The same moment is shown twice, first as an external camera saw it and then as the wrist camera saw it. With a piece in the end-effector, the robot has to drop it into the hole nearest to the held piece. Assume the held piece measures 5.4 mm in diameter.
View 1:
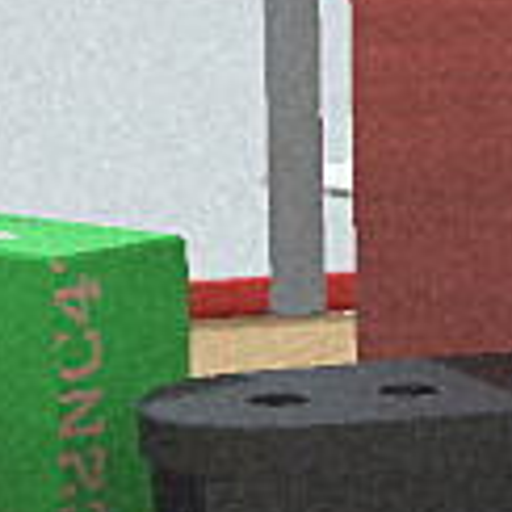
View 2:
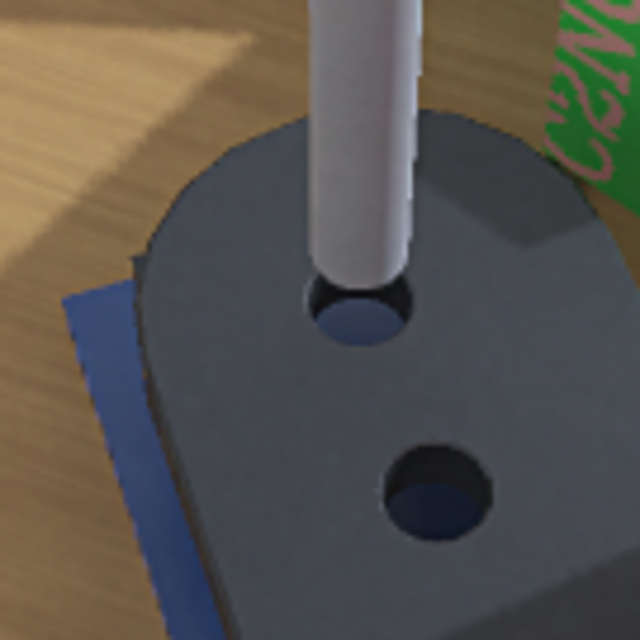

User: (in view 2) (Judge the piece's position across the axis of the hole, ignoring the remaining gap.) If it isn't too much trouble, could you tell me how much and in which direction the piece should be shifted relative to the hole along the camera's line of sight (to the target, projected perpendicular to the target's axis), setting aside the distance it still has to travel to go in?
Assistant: 2.1 mm away from the camera
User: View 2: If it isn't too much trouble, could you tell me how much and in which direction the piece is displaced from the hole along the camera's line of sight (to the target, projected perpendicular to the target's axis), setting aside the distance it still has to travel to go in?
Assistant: 2.1 mm toward the camera
